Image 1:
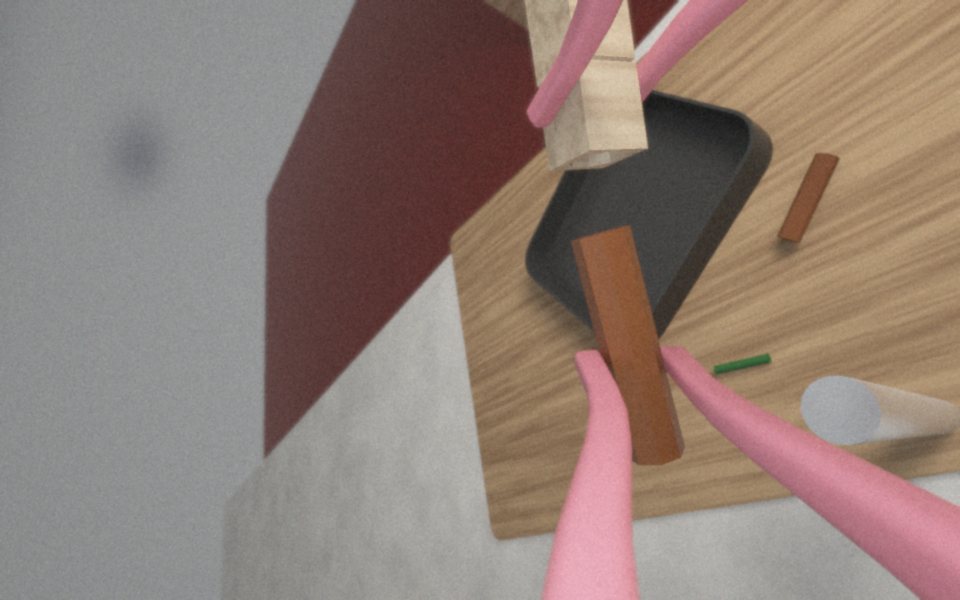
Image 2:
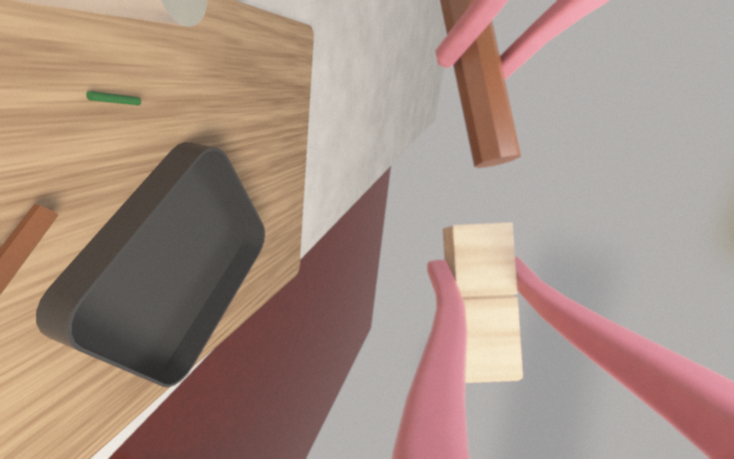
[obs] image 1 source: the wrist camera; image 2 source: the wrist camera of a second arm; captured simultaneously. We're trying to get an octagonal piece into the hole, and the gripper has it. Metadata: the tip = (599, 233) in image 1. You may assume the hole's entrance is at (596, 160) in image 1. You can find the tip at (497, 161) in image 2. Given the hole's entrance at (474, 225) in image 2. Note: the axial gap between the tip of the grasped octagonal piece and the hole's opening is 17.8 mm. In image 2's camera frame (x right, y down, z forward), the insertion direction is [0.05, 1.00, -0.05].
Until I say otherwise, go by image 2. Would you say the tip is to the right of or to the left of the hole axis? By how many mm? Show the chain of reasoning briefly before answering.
Tip at (497, 161), hole at (474, 225)
Gap along the axis ≈ 17.8 mm
Pushed straight in, it lands at (501, 223)
Its miss has a component of 26.6 px right
Scale that way ≈ 3.61 px/mm
Offset = 26.6 / 3.61 = 7.4 mm
Answer: right, 7.4 mm
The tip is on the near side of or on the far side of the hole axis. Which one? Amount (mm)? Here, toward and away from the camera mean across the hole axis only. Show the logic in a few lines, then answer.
Image 2: tip at (497, 161), hole at (474, 225)
Image 1: tip at (599, 233), hole at (596, 160)
Let g be the gap along the axis, d the offset away from image 2's camera, and s the offset to the right in image 2
s ≈ 7.4 mm
In image 2 it looks 17.9 mm out along the axis: 1.0 g - 0.04 d = 17.9
In image 1 it looks -1.6 mm across the axis (right is positive): -0.83 d - 0.56 s = -1.6
Solving: g = 17.8 mm, d = -3.1 mm
Answer: near side, 3.1 mm
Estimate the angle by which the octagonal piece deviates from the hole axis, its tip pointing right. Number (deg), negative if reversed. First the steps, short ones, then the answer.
Tip at (497, 161)
30 mm back along its center line: (476, 61)
If it were straight, that would be at (490, 59)
The difference has a component of 14.6 px left
At about 3.66 px/mm, that's 14.6 / 3.66 = 4.0 mm
Its tail end leans asin(4.0 / 30) = 8° that way, so its tip points right
Answer: 8
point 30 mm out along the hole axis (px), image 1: (614, 284)
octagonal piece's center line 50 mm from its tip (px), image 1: (653, 441)
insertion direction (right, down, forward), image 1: [-0.15, -0.99, -0.03]
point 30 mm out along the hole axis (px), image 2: (468, 126)
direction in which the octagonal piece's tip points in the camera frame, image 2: [0.18, 0.98, -0.05]
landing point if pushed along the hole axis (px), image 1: (588, 154)
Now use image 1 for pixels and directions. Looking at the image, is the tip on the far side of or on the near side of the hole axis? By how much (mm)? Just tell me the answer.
near side, 7.8 mm
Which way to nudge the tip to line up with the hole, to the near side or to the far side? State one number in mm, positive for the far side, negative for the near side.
7.8
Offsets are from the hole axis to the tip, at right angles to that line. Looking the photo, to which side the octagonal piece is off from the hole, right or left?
Left
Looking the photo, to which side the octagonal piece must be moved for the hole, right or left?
Right
